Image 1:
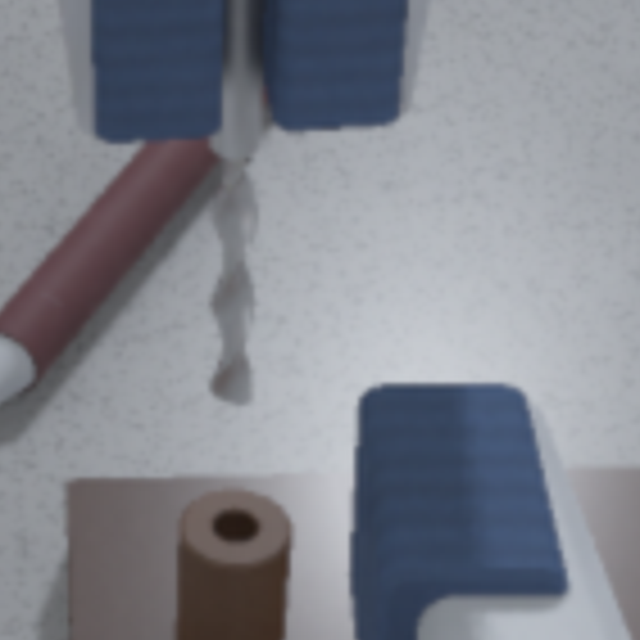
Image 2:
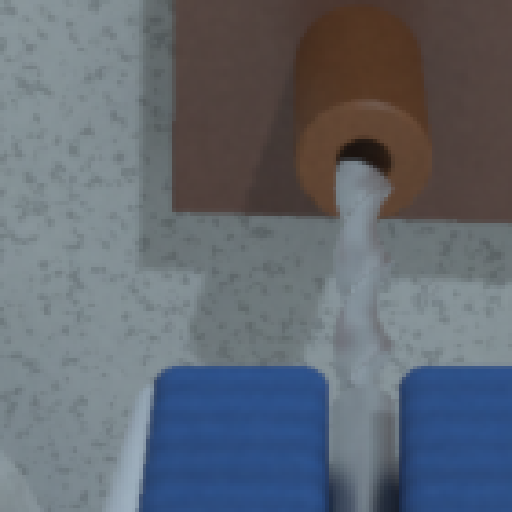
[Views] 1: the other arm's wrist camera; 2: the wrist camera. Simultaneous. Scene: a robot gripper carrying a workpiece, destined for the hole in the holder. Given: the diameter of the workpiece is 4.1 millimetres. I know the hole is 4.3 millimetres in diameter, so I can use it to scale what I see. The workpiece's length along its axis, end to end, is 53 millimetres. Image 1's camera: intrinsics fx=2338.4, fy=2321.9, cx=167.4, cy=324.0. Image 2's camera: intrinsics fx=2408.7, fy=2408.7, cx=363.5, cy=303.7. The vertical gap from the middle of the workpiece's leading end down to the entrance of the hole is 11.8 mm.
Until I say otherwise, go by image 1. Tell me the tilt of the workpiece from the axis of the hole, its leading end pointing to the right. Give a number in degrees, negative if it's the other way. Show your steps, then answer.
Leading end at [230, 396]
30 mm back along its center line: [235, 139]
If it were straight, that would be at [243, 131]
The difference has a component of 6.6 px to the left
At about 11.94 px/mm, that's 6.6 / 11.94 = 0.6 mm
Its rear end leans asin(0.6 / 30) = 1° that way, so its leading end points to the right
Answer: 1

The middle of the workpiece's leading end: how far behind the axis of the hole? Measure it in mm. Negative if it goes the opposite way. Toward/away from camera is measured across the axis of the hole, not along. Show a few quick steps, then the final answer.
Image 1: leading end at [230, 396], hole at [235, 525]
Image 2: leading end at [363, 175], hole at [363, 164]
Let g be the gap along the axis, d the offset away from image 1's camera, and s the offset to the right in image 1
s ≈ -1.1 mm
In image 1 it looks 11.9 mm out along the axis: 0.71 g + 0.7 d = 11.9
In image 2 it looks 0.8 mm out along the axis: 0.46 g - 0.87 d + 0.18 s = 0.8
Solving: g = 11.8 mm, d = 5.1 mm
Answer: 5.1

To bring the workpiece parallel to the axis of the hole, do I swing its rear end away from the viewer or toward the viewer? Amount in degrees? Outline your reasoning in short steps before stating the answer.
Leading end at [230, 396]
30 mm back along its center line: [235, 139]
If it were straight, that would be at [243, 131]
The difference has a component of 8.7 px toward the viewer
At about 6.85 px/mm, that's 8.7 / 6.85 = 1.3 mm
Its rear end leans asin(1.3 / 30) = 2° that way, so its leading end points away from the viewer
Answer: away, 2 deg
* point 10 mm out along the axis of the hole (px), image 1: [239, 448]
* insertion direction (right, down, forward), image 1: [-0.02, 0.77, 0.64]
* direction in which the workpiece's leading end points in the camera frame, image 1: [0.00, 0.74, 0.67]
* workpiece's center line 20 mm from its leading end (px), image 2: [363, 327]
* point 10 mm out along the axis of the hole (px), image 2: [367, 226]
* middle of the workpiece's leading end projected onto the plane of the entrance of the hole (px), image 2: [360, 104]
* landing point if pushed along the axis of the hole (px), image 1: [226, 487]
